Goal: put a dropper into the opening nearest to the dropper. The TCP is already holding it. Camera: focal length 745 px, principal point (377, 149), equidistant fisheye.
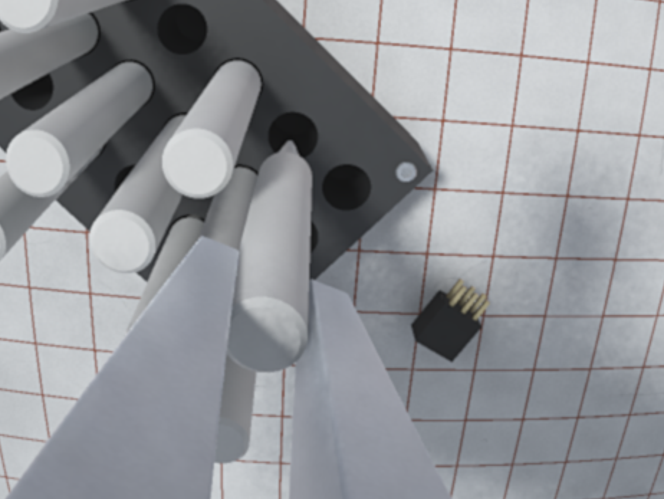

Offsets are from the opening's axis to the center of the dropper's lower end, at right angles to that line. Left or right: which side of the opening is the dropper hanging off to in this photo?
left
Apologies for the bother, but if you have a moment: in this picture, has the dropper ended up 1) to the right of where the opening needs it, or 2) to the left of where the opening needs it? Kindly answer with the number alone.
2
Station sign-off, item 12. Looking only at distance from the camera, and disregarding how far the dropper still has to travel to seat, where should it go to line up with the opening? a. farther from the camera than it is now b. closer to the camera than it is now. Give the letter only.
b
